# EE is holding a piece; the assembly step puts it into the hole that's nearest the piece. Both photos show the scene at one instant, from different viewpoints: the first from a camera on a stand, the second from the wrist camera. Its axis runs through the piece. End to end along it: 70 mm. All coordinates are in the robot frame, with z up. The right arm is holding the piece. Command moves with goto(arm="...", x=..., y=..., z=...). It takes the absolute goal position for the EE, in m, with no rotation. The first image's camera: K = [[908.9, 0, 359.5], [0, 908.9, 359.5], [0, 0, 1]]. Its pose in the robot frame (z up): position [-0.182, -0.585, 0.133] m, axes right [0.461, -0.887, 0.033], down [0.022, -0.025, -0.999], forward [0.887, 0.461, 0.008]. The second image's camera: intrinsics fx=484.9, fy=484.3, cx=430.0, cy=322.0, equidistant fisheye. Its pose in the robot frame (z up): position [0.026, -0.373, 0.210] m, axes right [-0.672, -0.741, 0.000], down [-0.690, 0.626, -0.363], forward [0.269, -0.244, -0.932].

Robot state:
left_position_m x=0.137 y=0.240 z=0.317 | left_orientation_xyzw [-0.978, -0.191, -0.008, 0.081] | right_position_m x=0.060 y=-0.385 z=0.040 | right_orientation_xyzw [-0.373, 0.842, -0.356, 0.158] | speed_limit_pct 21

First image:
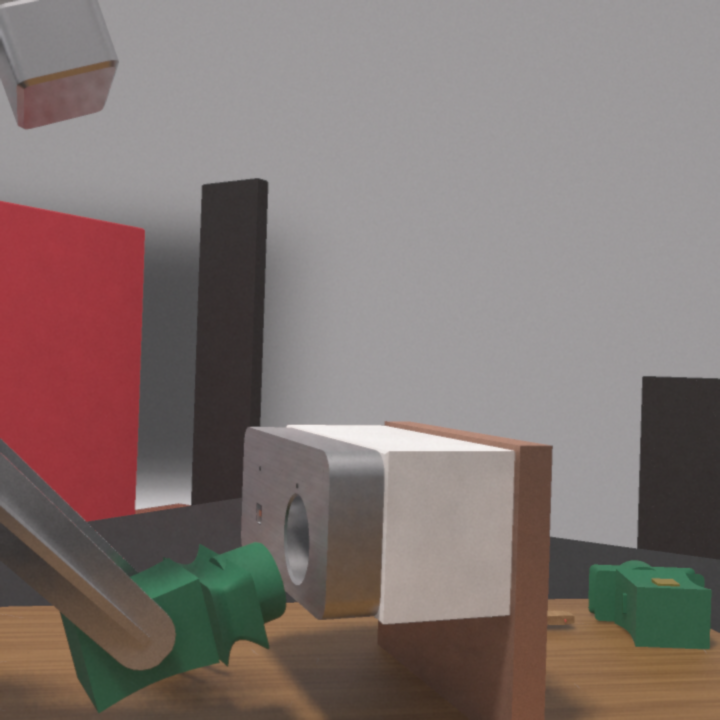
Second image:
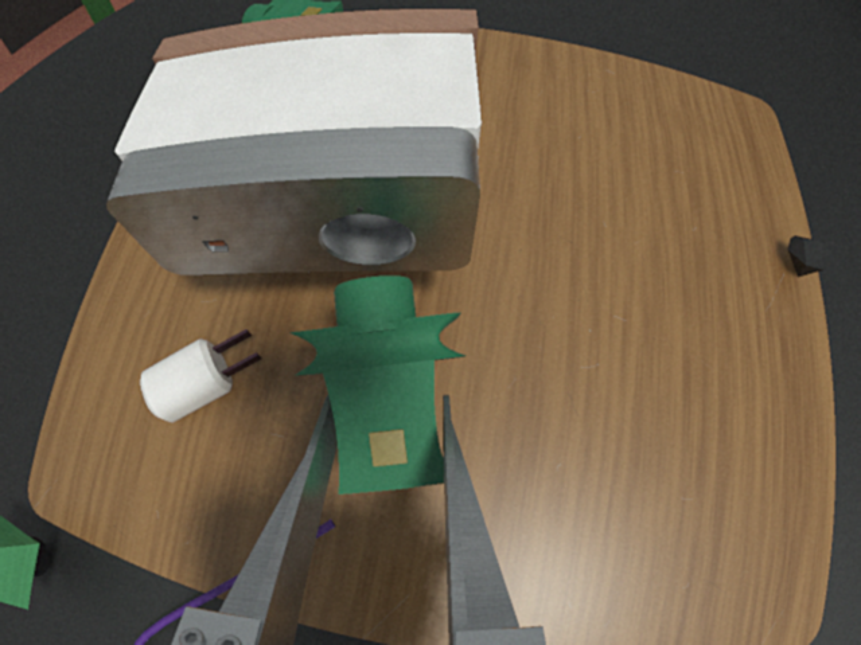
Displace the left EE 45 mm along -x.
goto(arm="left", x=0.092, y=0.240, z=0.317)
